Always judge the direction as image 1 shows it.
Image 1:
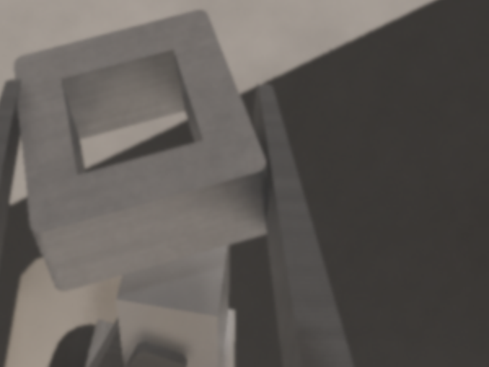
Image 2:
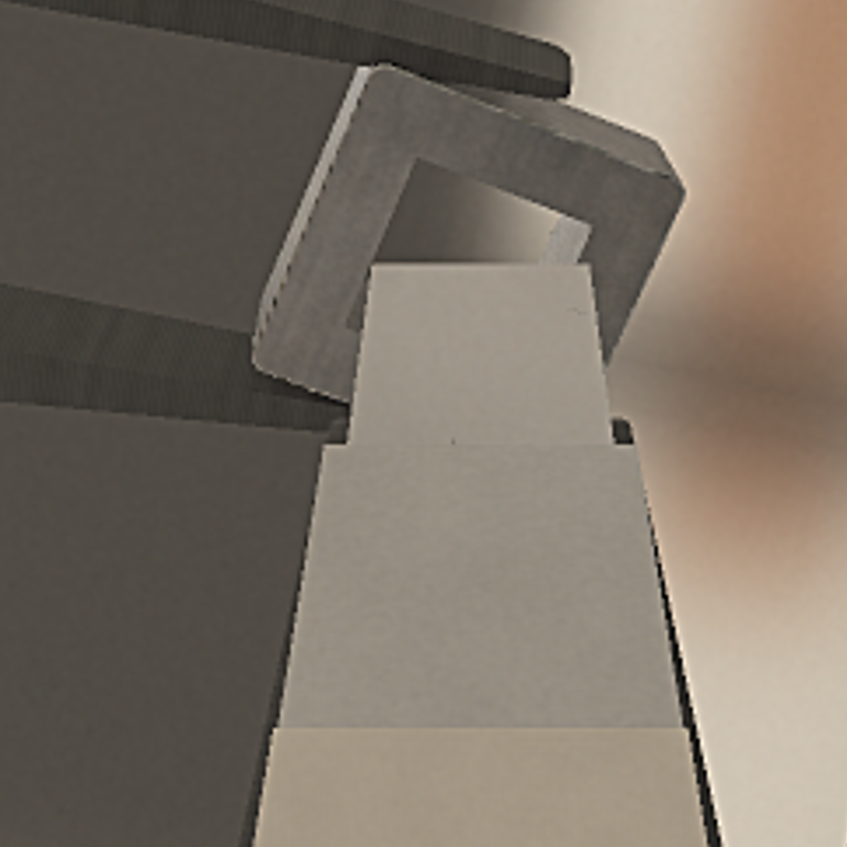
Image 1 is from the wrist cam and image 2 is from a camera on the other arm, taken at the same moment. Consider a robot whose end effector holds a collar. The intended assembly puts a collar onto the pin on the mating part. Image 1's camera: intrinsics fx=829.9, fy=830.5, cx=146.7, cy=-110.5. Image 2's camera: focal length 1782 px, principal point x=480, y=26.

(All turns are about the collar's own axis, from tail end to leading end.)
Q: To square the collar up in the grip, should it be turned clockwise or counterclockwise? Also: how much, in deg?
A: clockwise, 12°
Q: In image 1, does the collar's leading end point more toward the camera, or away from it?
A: away
